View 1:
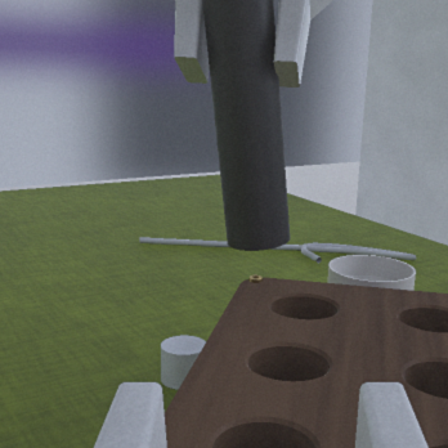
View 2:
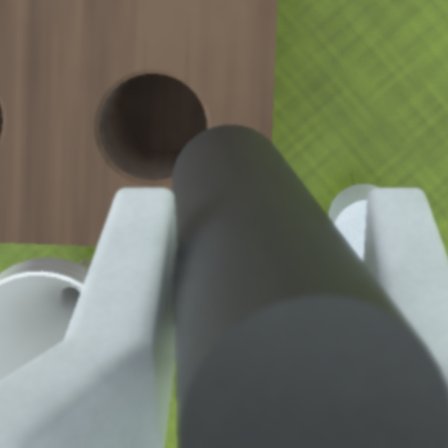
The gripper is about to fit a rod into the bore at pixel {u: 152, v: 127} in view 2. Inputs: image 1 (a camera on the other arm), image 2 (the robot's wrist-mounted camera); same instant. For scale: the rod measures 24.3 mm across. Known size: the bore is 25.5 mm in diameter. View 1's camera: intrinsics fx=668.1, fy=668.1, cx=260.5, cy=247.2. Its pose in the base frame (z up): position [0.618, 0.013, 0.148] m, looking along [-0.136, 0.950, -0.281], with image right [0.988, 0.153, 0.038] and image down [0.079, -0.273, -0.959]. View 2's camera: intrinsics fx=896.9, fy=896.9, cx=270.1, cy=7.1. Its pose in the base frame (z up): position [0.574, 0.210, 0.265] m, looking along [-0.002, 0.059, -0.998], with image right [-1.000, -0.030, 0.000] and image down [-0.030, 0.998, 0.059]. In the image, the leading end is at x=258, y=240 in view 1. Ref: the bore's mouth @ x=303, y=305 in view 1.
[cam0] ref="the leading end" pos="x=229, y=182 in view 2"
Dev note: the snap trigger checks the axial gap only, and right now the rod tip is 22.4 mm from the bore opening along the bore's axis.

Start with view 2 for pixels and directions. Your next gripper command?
Swing the rod's rear end 6.5 degrees left and 3.2 degrees down in the image, pivoting on its leading end. Move the rod 19 mm left and 7 mm up in the image. Then slide it straight in.
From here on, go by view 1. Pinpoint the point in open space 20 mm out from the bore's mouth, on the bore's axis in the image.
x=306, y=255
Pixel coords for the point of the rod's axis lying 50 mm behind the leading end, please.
x=247, y=108
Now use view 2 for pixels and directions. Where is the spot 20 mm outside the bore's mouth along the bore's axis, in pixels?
x=140, y=146
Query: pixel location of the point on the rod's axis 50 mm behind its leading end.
x=251, y=245
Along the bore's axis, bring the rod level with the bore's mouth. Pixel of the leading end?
x=234, y=157
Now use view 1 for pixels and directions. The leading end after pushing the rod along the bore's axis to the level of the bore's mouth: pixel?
x=256, y=295
